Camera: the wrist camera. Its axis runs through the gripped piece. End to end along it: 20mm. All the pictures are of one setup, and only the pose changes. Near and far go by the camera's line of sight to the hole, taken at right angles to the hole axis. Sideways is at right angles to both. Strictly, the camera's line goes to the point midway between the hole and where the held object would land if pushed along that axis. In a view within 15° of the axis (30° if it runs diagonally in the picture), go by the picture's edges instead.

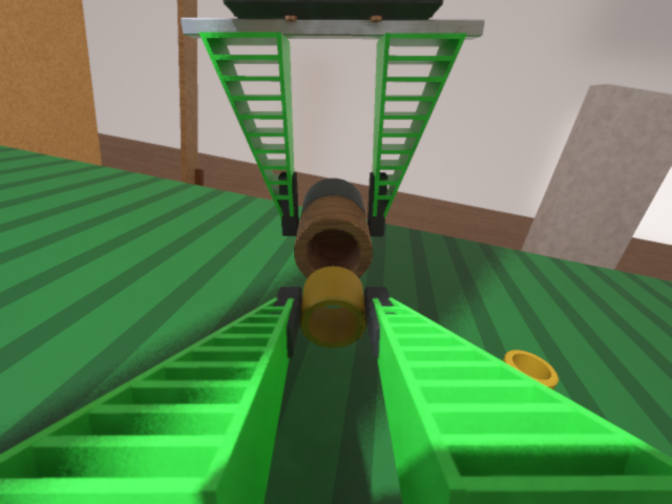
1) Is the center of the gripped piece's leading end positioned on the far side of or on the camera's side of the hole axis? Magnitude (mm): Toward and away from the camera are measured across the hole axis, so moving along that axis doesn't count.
0.0 mm

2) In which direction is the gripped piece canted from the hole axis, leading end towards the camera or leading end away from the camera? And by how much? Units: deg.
0.0°
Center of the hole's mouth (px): (333, 254)
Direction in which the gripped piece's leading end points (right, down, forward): [-0.01, -0.49, 0.87]

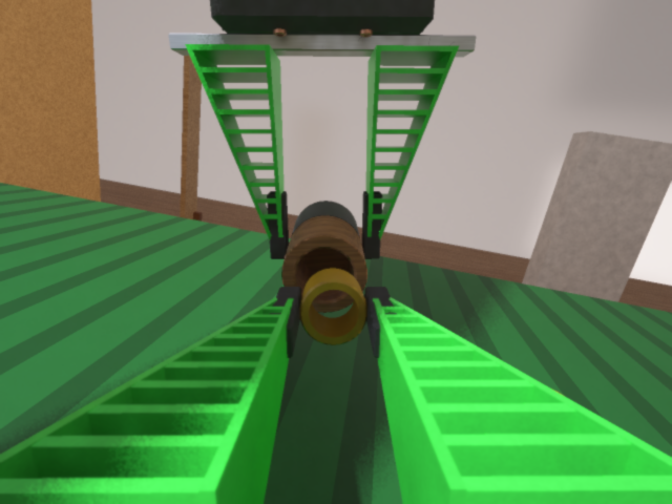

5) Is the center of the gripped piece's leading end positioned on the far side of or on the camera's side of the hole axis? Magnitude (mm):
2.5 mm to the far side

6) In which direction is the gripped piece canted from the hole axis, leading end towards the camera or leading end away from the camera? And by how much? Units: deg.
13.2° away
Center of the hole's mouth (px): (324, 276)
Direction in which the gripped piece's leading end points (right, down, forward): [-0.03, -0.16, 0.99]

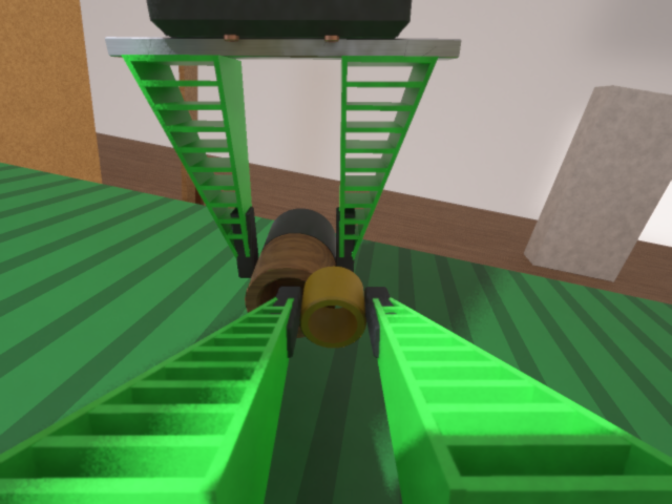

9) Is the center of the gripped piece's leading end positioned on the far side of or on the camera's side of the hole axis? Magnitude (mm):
9.9 mm to the camera's side

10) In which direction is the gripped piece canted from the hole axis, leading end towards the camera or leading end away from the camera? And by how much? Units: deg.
0.1° towards
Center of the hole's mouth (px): (290, 305)
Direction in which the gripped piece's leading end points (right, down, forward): [0.01, -0.49, 0.87]

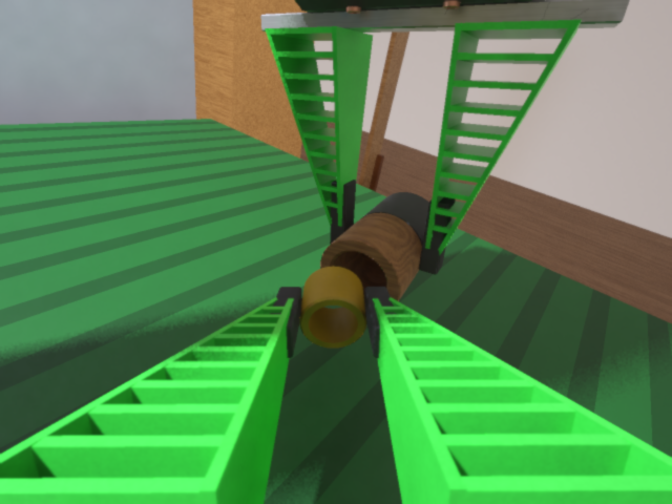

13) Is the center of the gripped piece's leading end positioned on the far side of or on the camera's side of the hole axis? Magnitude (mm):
2.9 mm to the far side

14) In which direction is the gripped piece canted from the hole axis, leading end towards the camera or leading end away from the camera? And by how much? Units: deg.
18.6° away
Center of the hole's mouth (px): (357, 279)
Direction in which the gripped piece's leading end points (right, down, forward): [-0.01, -0.49, 0.87]

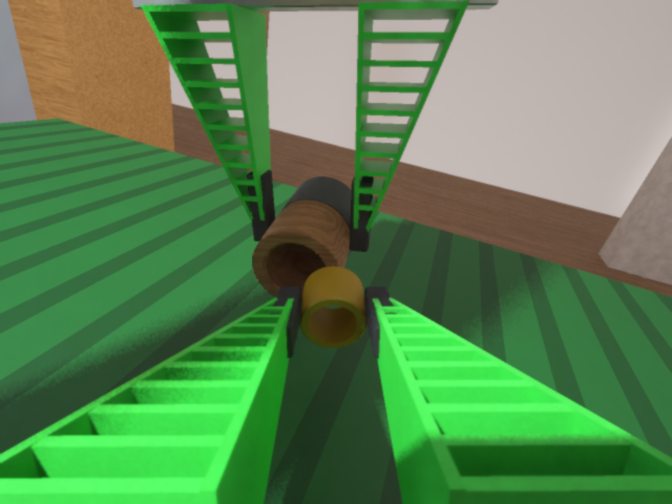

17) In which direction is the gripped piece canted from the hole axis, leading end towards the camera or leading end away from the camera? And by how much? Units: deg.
6.6° away
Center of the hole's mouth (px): (295, 271)
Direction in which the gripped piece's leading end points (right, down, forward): [-0.01, -0.49, 0.87]

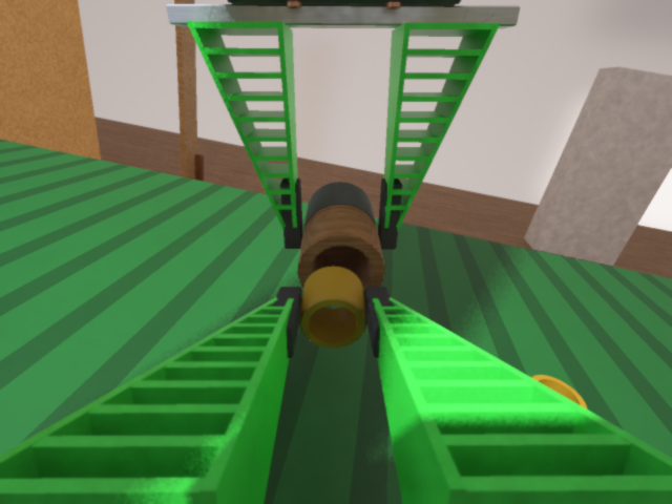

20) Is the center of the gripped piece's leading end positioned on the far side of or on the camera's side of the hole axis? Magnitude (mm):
0.7 mm to the far side

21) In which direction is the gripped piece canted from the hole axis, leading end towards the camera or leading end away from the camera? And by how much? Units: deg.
2.4° away
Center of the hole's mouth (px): (341, 273)
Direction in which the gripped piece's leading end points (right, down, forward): [-0.01, -0.49, 0.87]
